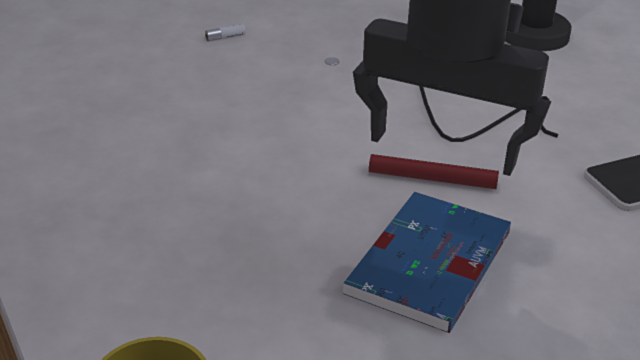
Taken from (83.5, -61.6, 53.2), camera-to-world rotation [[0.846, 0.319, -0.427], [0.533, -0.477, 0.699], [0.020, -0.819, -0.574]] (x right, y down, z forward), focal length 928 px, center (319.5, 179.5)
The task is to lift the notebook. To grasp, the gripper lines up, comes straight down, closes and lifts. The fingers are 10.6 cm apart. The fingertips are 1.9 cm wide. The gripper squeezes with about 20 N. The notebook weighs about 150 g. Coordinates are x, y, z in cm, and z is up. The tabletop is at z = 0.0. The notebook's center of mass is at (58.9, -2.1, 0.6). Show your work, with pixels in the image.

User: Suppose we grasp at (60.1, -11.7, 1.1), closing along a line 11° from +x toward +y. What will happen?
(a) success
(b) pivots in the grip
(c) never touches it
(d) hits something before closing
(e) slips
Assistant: Open fingertips: (329, 304) and (455, 339)
Their height above the table: 1.1 cm
Way in: clear.
Between the pads: nothing. They close 0.6 cm to the side of it.
Answer: c
